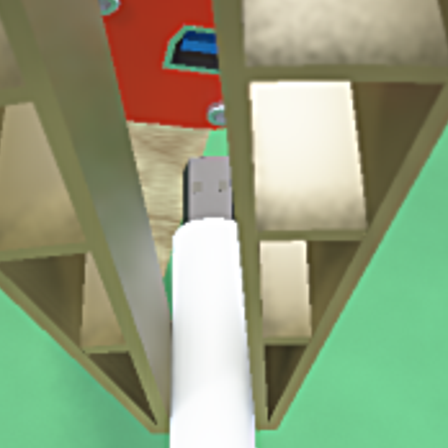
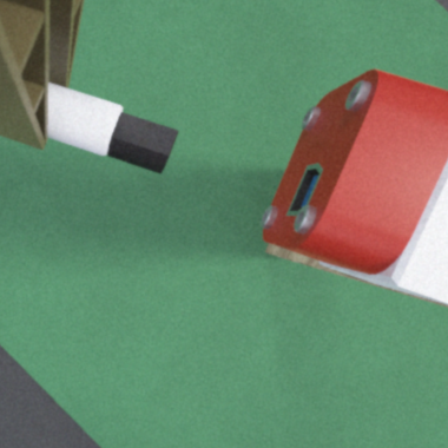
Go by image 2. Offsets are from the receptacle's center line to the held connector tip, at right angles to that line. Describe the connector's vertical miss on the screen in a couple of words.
Too far down

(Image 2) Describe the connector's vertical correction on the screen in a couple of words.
Move it up

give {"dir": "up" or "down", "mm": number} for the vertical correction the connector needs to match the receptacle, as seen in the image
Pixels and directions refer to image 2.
{"dir": "up", "mm": 0.9}

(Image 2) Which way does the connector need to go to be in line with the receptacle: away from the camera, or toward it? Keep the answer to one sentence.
It needs to go away from the camera.

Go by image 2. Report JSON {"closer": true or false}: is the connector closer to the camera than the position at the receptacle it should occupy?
{"closer": true}

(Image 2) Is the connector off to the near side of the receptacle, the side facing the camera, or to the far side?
near
